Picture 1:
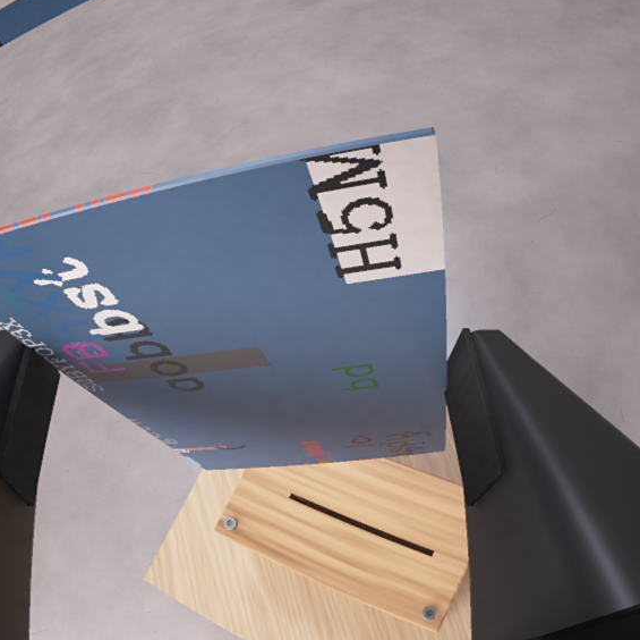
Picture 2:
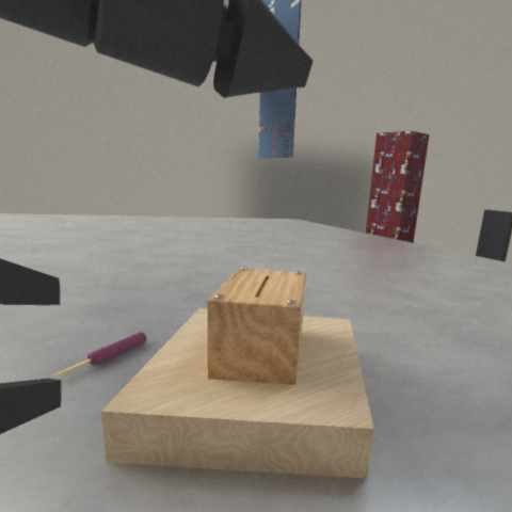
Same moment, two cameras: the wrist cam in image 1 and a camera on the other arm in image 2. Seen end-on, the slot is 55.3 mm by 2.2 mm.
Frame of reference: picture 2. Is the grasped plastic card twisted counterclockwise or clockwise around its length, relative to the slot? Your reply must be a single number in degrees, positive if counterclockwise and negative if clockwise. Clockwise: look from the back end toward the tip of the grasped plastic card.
+26

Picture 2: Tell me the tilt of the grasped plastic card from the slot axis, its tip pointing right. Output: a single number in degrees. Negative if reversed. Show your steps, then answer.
Tip at (273, 158)
50 mm back along its center line: (277, 57)
If it were straight, that would be at (277, 57)
The difference has a component of 0.0 px left
At about 1.9 px/mm, that's 0.0 / 1.9 = 0.0 mm
Its back end leans asin(0.0 / 50) = 0° that way
Answer: 0

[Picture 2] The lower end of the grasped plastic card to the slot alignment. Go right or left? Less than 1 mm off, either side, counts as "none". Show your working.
Tip at (273, 158), slot at (262, 285)
Gap along the axis ≈ 75.1 mm
Pushed straight in, it lands at (268, 286)
Its miss has a component of 6.1 px right
Scale that way ≈ 1.61 px/mm
Offset = 6.1 / 1.61 = 3.8 mm
Answer: Left
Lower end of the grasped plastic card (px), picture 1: (321, 461)
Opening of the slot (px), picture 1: (359, 524)
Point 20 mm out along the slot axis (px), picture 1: (350, 516)
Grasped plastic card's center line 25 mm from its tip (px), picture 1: (292, 426)
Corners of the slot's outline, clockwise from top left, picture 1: (291, 492), (434, 550), (431, 556), (289, 498)
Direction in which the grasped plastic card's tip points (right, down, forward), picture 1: [0.32, 0.51, 0.80]
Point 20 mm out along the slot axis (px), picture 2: (263, 253)
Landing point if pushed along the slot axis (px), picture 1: (364, 515)

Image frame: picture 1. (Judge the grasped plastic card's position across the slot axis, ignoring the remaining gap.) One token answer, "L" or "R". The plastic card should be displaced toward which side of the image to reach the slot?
L
